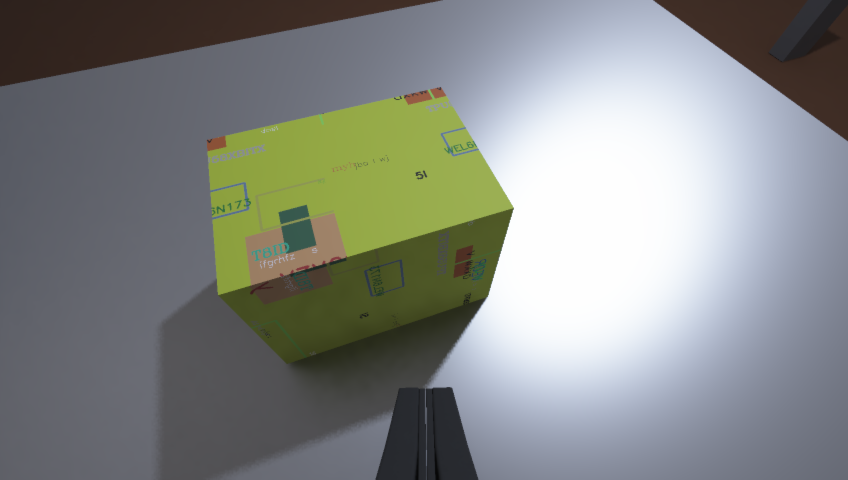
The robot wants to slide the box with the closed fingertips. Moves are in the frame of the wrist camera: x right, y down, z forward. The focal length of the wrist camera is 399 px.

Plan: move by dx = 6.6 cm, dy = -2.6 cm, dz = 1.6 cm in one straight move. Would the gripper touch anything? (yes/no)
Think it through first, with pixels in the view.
Path of the gripper's tip: (426, 423) to (626, 323)
Height above the table: 2.9 cm to 3.0 cm
Nothing is in the way.
Answer: no
